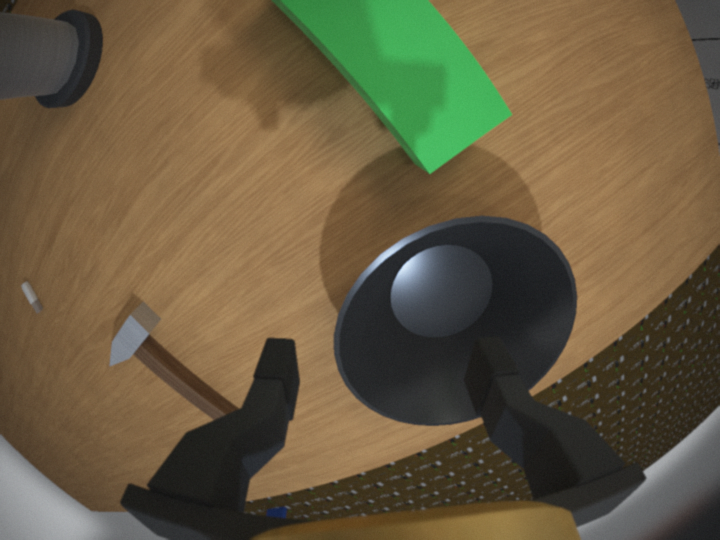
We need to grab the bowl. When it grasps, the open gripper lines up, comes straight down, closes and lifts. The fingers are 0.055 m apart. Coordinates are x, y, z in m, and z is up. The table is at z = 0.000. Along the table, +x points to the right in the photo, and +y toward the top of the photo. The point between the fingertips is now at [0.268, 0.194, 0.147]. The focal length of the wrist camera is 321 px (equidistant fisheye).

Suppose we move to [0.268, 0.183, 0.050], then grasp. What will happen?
It swings in the fingers, since they grip too far from its center of mass.

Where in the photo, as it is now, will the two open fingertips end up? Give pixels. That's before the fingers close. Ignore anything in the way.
[325, 266] and [417, 267]

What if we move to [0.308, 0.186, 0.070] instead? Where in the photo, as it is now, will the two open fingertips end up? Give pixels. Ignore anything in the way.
[397, 276] and [492, 276]

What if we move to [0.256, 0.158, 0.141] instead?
[283, 416] and [419, 417]

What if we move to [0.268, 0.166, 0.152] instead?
[305, 426] and [455, 424]

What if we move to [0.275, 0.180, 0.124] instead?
[328, 349] and [462, 347]

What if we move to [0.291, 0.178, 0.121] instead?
[369, 348] and [494, 344]

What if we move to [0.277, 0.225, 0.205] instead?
[279, 484] and [641, 433]

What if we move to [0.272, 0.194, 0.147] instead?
[311, 362] and [480, 359]

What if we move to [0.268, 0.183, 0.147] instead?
[301, 386] and [462, 384]
